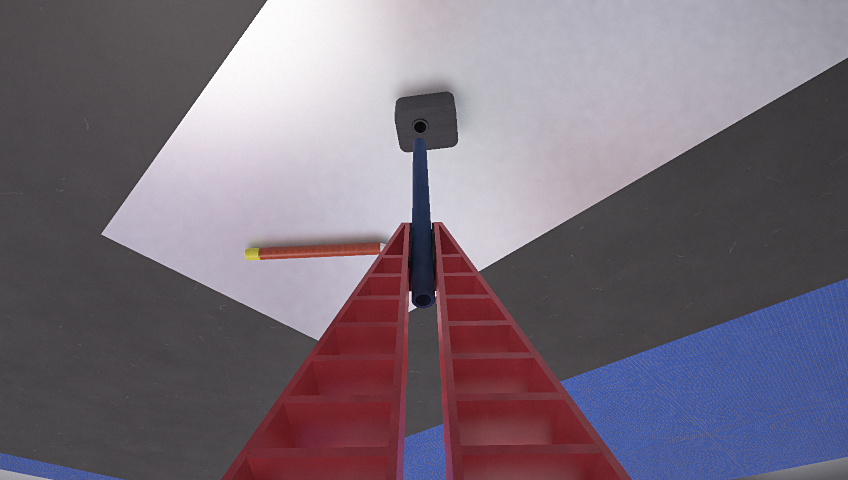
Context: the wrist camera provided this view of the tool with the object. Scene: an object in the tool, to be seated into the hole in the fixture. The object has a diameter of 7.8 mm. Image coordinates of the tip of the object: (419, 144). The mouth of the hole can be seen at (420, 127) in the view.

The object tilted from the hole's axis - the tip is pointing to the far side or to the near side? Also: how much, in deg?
7° to the far side
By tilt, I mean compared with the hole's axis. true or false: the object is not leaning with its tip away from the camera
false
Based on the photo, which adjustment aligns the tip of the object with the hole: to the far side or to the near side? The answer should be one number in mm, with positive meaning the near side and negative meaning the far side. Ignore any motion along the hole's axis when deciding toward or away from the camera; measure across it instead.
-5
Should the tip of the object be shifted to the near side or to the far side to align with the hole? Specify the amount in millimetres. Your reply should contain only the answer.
5 mm to the far side
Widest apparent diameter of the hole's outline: 12 px
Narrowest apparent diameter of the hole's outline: 11 px
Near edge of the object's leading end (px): (419, 137)
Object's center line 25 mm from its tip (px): (420, 162)
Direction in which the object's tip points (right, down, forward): [-0.02, -0.59, 0.81]
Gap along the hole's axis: 30 mm
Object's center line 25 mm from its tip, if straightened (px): (419, 168)
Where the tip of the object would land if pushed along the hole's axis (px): (419, 120)
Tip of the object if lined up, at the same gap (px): (420, 151)
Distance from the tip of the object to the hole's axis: 5 mm
